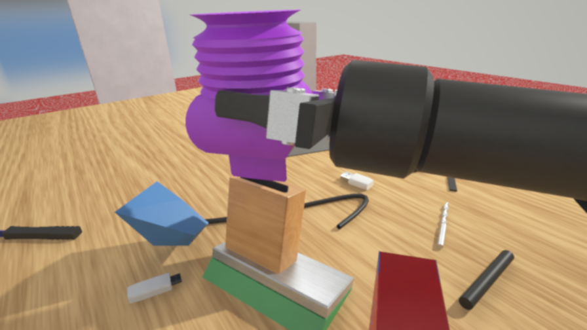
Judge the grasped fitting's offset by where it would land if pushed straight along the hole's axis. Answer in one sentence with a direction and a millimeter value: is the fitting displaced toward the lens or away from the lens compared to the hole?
It is displaced 12.3 mm toward the lens.
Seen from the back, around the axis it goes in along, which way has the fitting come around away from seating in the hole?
Counterclockwise
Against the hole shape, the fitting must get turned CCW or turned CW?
CW
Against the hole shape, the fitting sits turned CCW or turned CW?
CCW
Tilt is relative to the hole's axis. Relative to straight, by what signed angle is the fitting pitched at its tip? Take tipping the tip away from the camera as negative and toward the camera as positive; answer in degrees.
-12°
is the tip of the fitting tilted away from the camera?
yes
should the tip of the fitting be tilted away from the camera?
no
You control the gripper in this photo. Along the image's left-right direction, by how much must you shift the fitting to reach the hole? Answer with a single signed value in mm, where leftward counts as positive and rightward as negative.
-4.3 mm
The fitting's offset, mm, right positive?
-4.3 mm
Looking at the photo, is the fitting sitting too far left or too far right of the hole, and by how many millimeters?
Too far left, 4.3 mm
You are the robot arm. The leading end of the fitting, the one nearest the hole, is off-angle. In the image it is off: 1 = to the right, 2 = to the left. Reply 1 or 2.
1
